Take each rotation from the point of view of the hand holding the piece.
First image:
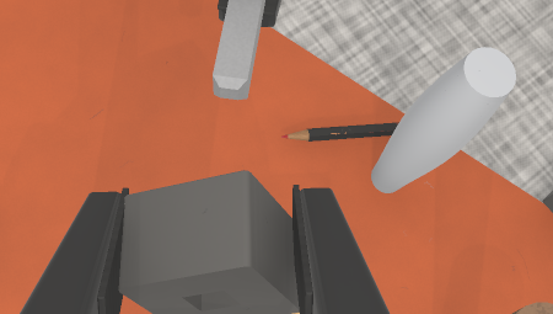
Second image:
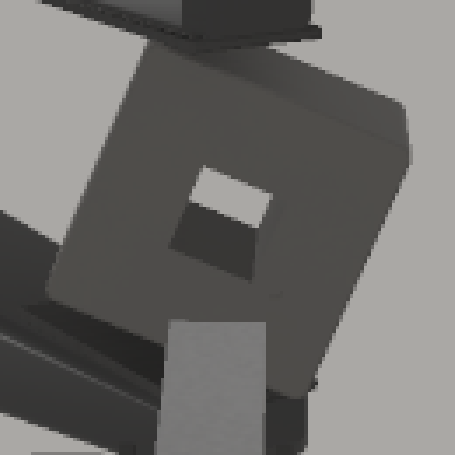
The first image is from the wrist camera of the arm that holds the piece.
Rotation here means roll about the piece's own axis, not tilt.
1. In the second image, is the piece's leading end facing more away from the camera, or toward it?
Toward
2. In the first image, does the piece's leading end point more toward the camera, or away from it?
Away
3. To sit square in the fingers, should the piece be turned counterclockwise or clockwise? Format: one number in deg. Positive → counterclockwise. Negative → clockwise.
-23
